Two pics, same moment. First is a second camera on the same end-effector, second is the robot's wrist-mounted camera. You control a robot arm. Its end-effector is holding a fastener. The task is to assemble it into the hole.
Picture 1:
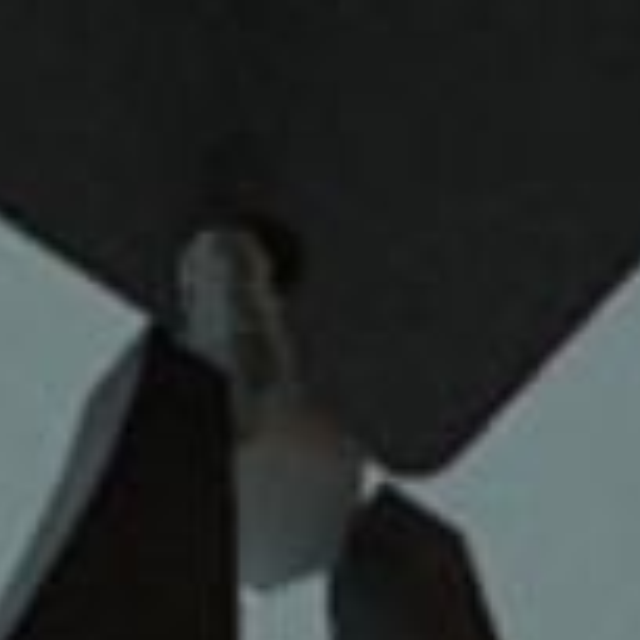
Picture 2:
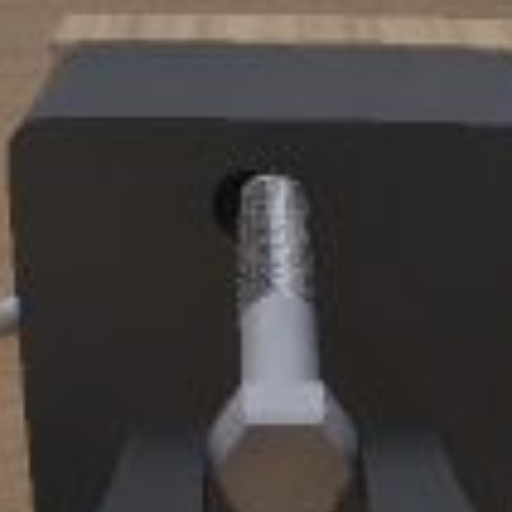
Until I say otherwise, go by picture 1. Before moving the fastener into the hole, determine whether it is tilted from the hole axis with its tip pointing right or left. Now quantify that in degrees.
Left, 2°
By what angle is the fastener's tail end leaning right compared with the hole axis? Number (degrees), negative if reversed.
2
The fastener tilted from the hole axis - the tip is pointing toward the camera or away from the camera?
Away
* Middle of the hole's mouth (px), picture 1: x=256, y=259
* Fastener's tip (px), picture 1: x=223, y=264
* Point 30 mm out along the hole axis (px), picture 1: x=272, y=419
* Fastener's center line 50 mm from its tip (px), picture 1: x=266, y=496
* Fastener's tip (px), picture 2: x=272, y=202
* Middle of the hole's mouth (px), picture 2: x=249, y=205
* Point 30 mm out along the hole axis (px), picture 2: x=236, y=307
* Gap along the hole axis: 2 mm
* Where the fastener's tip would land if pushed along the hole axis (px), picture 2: x=273, y=195
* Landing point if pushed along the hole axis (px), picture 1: x=222, y=253
